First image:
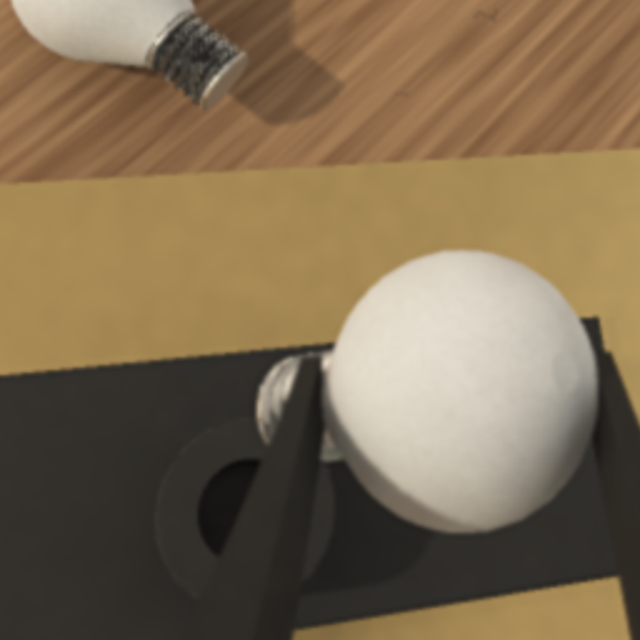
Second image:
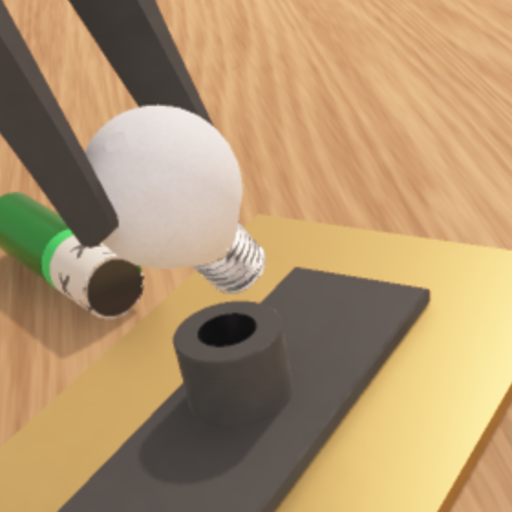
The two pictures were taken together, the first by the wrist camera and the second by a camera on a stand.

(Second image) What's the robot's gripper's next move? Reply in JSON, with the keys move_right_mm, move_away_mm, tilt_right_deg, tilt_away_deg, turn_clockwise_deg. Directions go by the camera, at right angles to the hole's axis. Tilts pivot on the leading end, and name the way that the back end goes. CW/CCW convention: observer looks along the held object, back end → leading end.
{"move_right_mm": -5.6, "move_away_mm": 11.7, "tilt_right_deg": 22, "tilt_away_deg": 23, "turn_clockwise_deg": 0}
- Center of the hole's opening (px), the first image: (247, 510)
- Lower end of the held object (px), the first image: (296, 409)
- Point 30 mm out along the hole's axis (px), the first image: (263, 504)
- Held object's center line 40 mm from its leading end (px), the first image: (511, 379)
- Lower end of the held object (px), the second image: (238, 268)
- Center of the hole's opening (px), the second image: (227, 329)
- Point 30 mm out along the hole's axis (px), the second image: (203, 220)
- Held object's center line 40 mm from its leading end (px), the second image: (139, 165)
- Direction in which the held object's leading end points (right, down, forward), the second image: [0.36, 0.41, 0.84]
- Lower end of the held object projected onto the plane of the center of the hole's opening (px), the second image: (255, 351)
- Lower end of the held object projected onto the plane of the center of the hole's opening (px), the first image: (281, 425)
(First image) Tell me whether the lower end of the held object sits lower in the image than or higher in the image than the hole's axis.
Higher
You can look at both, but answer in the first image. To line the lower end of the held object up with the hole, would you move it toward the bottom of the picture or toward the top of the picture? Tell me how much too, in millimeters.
Down, 12.3 mm
